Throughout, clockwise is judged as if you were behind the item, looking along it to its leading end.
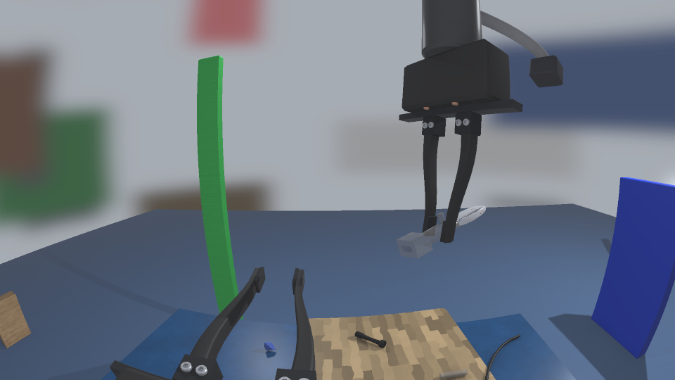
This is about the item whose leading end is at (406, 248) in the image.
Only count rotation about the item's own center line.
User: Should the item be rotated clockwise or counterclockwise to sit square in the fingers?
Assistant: counterclockwise
